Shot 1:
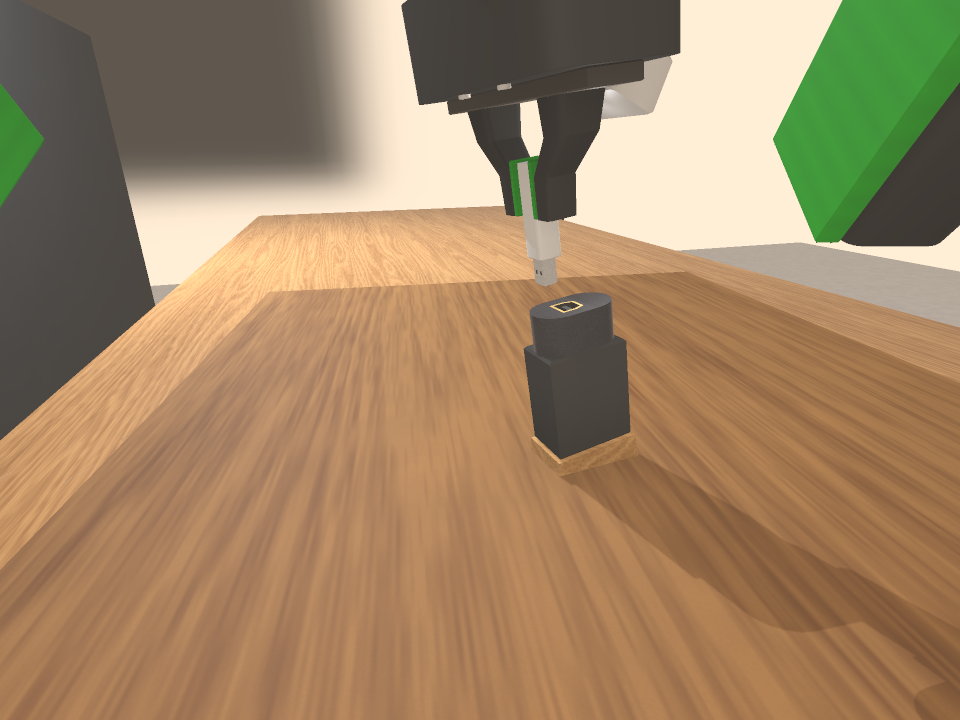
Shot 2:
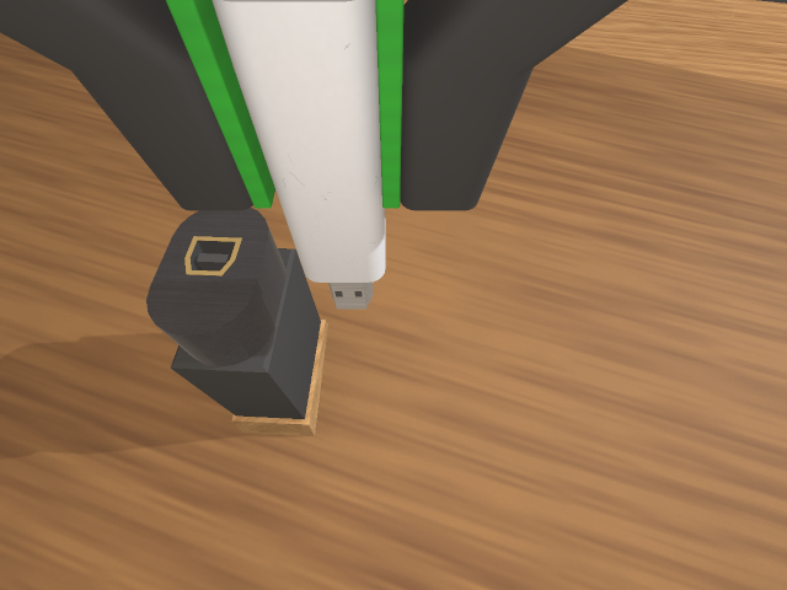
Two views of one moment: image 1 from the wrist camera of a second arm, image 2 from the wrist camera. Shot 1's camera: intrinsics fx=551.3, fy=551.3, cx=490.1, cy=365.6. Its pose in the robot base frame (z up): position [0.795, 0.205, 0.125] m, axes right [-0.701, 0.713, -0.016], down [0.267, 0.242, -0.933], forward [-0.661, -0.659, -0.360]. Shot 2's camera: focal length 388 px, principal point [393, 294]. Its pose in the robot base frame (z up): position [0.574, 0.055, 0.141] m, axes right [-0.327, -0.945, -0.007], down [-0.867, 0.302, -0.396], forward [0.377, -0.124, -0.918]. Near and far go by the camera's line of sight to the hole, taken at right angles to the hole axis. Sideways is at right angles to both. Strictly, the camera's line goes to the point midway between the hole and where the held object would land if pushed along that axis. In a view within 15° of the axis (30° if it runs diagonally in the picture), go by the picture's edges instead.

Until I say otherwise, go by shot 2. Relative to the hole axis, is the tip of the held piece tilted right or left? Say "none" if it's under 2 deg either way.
none
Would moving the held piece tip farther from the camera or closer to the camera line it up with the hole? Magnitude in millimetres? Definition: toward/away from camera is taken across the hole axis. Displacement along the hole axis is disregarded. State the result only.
23 mm farther
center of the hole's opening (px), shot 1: [567, 306]
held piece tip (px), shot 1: [547, 283]
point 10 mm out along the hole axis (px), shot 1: [565, 281]
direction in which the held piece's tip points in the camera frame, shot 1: [0.14, 0.90, 0.41]
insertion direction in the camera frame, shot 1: [0.14, 0.90, 0.41]
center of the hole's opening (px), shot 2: [211, 255]
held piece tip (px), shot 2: [352, 293]
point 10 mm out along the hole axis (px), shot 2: [190, 223]
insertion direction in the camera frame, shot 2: [0.00, 0.52, 0.85]
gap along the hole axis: 1 mm
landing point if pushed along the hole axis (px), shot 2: [353, 296]
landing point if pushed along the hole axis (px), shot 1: [547, 285]
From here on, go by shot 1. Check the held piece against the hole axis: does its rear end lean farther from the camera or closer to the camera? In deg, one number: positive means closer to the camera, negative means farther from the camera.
0
